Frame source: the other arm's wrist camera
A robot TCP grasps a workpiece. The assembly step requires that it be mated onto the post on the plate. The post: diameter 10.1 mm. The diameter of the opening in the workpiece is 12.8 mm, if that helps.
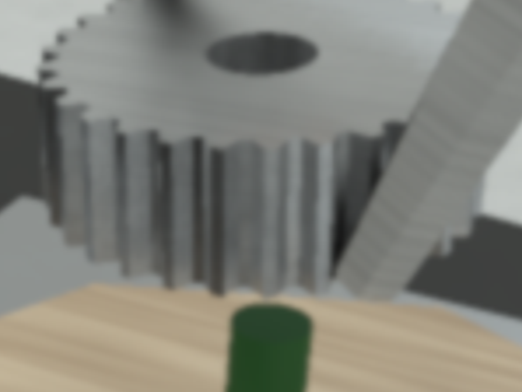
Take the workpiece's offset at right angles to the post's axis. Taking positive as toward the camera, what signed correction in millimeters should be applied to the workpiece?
+3.0 mm
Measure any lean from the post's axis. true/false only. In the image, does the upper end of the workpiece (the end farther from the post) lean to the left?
true
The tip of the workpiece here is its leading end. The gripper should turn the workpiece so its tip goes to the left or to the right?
So the tip goes to the left.
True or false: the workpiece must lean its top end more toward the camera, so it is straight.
False
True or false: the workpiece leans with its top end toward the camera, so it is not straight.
True
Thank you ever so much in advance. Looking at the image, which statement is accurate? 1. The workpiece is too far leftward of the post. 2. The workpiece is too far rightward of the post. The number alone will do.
1
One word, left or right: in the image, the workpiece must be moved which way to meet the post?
right
